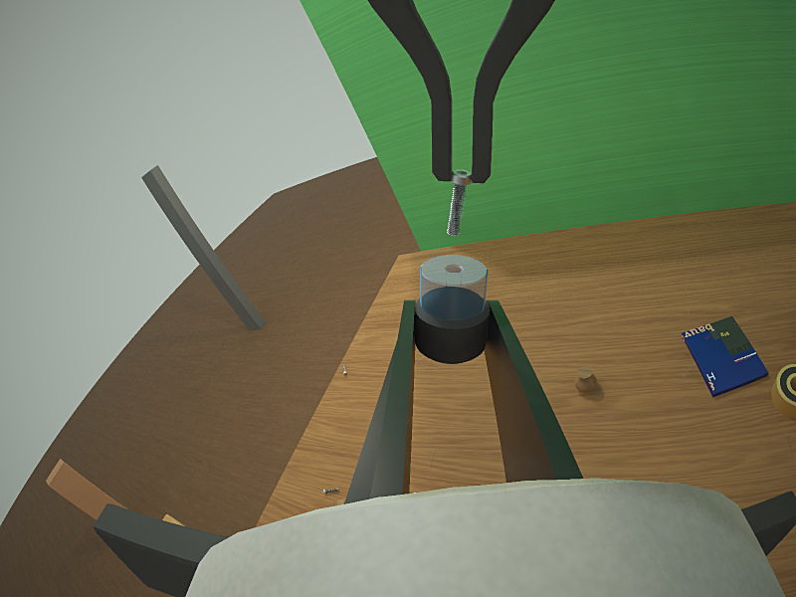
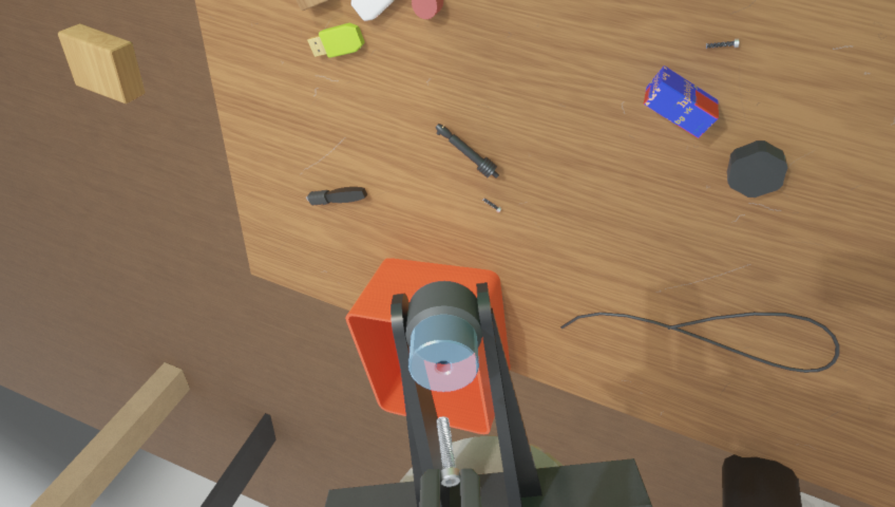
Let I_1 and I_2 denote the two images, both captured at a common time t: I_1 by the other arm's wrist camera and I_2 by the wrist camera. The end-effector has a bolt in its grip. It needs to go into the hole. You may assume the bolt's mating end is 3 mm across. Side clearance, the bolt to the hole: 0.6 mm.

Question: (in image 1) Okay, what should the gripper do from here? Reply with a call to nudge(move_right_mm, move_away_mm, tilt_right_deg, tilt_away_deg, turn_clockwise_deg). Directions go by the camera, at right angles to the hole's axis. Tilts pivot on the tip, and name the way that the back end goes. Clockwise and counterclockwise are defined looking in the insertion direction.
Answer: nudge(0.6, 5.5, -6, 7, 0)
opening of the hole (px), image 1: (454, 268)
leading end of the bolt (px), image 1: (452, 233)
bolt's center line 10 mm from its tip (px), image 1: (458, 195)
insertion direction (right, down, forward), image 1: [0.03, 0.86, 0.51]
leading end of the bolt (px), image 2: (442, 419)
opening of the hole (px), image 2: (443, 367)
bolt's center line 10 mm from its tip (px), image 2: (447, 457)
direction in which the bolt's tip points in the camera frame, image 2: [-0.12, -0.62, 0.77]
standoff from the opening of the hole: 12 mm
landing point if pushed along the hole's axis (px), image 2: (443, 382)
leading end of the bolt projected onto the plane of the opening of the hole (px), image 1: (451, 277)

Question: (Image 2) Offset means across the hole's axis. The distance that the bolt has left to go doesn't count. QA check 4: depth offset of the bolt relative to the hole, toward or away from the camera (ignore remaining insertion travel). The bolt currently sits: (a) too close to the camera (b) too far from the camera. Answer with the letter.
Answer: b

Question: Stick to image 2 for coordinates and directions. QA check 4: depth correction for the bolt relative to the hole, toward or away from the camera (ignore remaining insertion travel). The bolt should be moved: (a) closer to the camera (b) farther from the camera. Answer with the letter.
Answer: a
